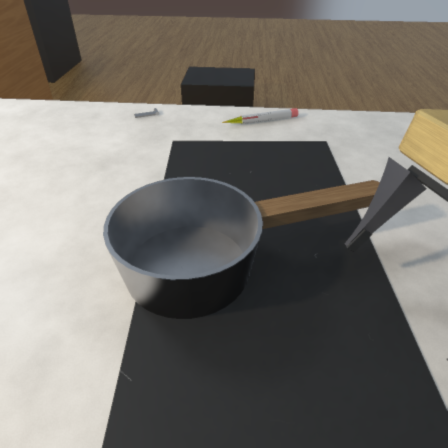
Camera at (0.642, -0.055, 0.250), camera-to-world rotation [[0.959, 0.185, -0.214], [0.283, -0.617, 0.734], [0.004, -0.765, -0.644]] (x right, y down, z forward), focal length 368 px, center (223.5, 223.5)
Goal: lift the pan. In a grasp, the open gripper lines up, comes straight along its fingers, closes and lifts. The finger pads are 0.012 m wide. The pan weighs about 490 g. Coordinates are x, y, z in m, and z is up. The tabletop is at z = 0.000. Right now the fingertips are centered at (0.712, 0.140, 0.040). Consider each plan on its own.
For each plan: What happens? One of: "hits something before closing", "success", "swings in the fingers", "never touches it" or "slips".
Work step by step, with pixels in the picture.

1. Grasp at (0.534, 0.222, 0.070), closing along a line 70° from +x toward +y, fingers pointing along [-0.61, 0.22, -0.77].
Open fingertips: (157, 192) and (228, 145)
Their height above the table: 0.070 m
Way in: clear.
Between the pads: nothing. They close 0.013 m short of it.
Answer: never touches it

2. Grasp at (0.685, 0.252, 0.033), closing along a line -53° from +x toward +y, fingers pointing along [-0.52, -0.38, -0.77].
Open fingertips: (326, 180) and (391, 242)
Their height above the table: 0.033 m
Way in: clear.
The fingers overlap it by 0.030 m from their tips.
Width at the pads: 0.022 m
Once gripped, the pads press on it head-on.
Weight: about 490 g
Center of mass: (196, 247)
That's more twist than the pads can resist.
Answer: swings in the fingers
